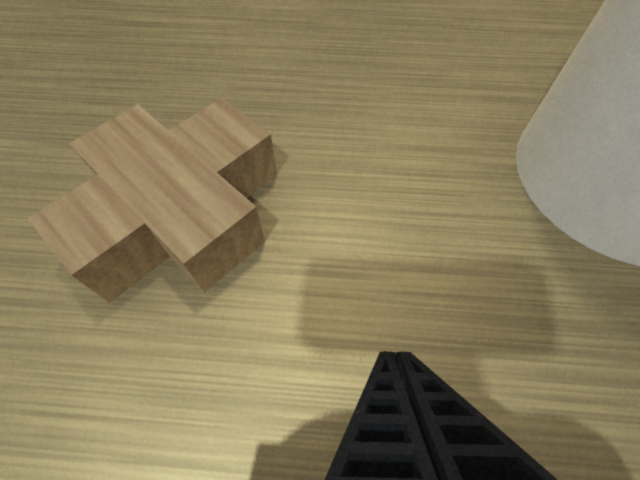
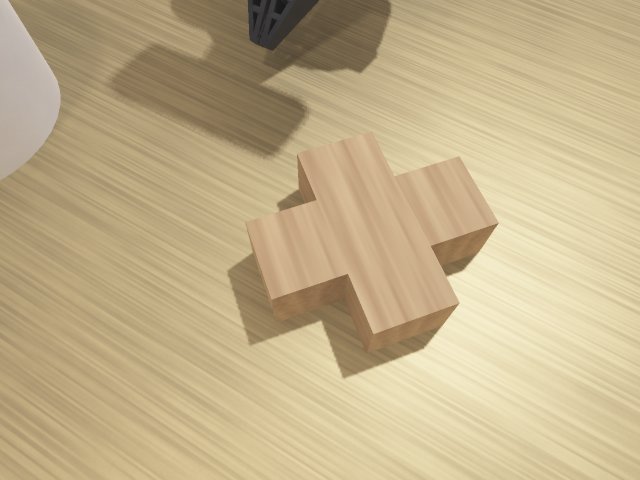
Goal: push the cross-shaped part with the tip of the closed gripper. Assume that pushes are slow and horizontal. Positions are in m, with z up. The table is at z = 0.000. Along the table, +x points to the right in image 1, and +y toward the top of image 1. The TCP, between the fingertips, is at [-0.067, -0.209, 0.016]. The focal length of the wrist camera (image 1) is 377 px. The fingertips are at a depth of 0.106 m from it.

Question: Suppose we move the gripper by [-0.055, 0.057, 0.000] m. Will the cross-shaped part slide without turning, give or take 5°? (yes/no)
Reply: no

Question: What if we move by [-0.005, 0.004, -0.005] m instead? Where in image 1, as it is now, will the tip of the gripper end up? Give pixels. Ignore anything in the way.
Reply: [373, 352]

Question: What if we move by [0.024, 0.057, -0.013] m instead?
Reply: [435, 215]
